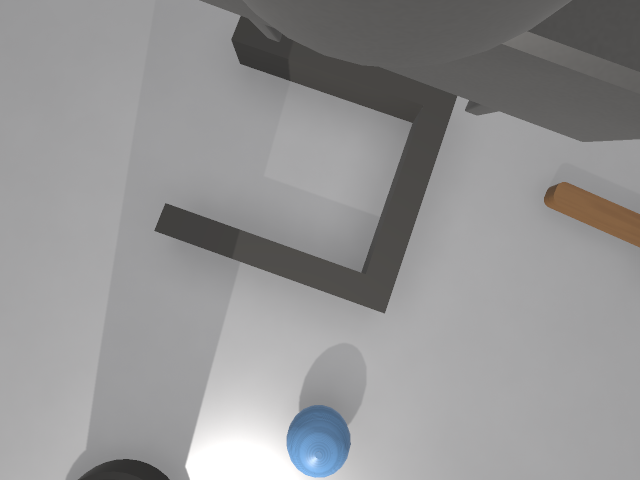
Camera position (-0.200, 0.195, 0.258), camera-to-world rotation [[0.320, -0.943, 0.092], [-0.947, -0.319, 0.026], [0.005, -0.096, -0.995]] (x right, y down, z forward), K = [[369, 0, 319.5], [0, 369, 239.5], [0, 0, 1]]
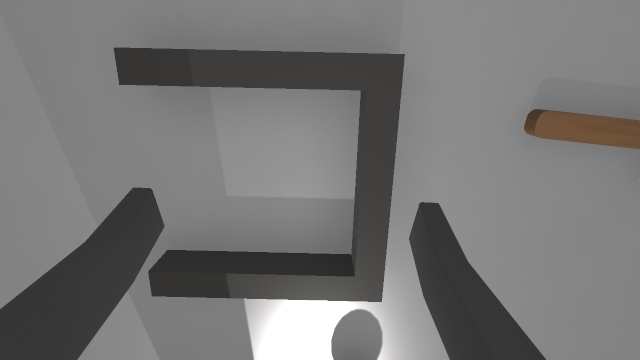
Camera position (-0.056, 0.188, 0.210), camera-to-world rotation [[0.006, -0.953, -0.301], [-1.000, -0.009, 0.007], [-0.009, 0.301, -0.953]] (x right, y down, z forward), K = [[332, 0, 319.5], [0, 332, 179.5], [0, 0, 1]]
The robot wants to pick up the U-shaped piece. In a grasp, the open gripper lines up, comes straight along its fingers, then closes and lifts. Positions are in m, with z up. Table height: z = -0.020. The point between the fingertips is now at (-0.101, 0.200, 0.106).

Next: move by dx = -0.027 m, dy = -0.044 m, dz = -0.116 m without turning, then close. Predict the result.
It's held firmly, and lifts cleanly.

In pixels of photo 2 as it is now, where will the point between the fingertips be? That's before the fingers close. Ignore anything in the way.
(368, 185)
